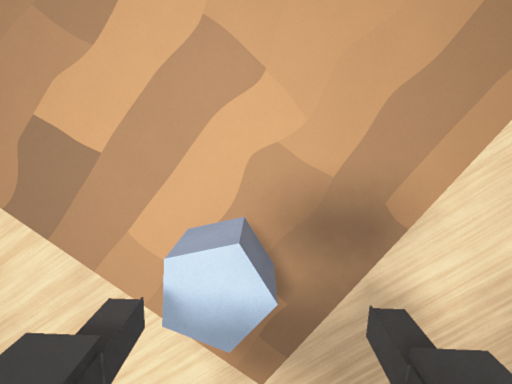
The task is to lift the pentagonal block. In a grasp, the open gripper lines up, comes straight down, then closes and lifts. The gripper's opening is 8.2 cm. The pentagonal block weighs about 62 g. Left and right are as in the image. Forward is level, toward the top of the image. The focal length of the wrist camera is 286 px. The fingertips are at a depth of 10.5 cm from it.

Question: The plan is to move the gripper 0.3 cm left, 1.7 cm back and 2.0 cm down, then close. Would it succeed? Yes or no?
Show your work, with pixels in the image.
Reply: Open fingertips: (159, 319) and (341, 326)
Their height above the table: 3.5 cm
Way in: clear.
The fingers overlap it by 0.4 cm from their tips.
Width at the pads: 4.0 cm
Once gripped, the pads press on it about 20° from head-on.
Weight: about 62 g
Center of mass: (220, 276), 1.4 cm horizontally from the middle of where it's gripped
The pads can hold that.
Answer: Yes
